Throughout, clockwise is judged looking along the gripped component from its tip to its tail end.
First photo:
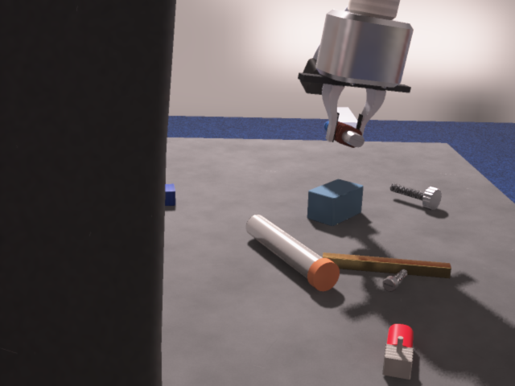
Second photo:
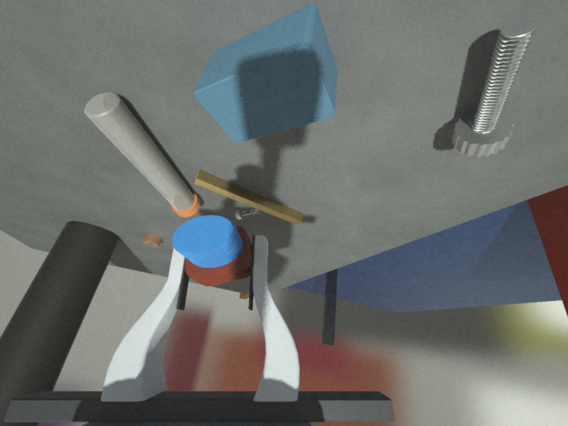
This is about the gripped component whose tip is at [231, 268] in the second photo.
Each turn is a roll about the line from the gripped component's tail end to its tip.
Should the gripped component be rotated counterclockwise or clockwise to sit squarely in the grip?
Counterclockwise
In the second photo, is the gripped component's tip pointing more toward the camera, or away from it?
Away
